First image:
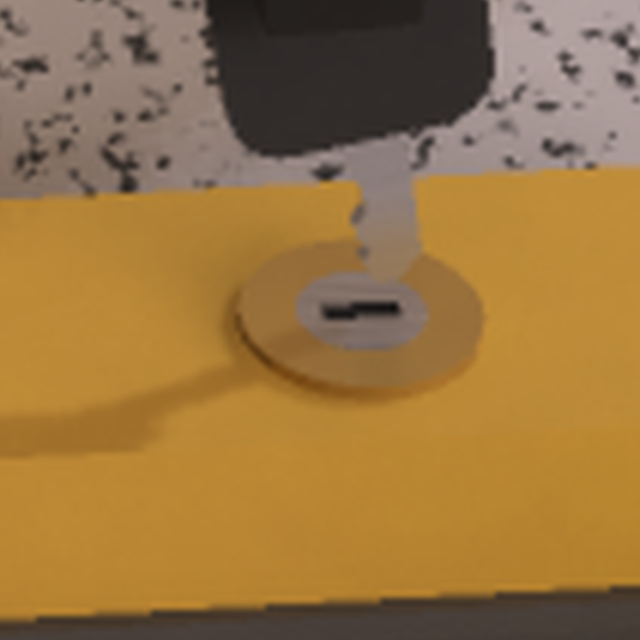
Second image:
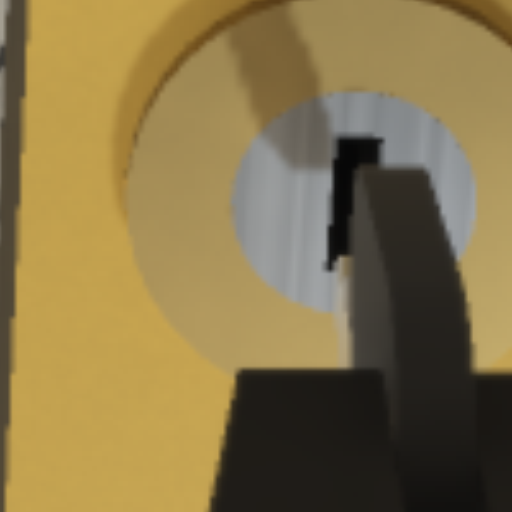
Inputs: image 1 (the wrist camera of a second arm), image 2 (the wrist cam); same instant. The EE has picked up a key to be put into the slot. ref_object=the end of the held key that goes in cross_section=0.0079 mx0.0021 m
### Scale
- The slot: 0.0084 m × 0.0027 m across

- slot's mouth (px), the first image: (361, 310)
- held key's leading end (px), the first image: (386, 275)
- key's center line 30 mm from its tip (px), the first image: (351, 41)
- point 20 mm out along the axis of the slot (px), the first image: (369, 156)
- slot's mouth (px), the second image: (354, 204)
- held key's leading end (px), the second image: (354, 283)
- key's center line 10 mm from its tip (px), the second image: (368, 347)
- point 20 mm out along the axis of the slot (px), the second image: (375, 389)
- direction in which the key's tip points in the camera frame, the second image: [-0.01, -0.09, 1.00]
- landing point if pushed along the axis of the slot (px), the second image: (350, 243)
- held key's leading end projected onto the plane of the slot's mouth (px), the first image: (384, 309)
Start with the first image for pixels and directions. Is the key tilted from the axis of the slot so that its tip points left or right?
right
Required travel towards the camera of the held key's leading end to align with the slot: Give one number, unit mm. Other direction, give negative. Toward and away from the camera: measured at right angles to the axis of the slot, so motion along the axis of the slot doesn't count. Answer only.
1
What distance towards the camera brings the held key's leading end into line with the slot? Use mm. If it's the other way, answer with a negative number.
1
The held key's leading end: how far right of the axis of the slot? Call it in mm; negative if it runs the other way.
2
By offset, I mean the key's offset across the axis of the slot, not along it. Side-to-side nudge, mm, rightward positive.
-2 mm
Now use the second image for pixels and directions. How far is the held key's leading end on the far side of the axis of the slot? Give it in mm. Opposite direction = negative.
2
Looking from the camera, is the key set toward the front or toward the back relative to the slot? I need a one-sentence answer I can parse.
It is set toward the back.
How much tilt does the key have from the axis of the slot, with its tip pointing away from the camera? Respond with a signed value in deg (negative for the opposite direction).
9
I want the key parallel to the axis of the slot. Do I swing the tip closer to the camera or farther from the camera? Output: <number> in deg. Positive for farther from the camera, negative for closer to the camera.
-9
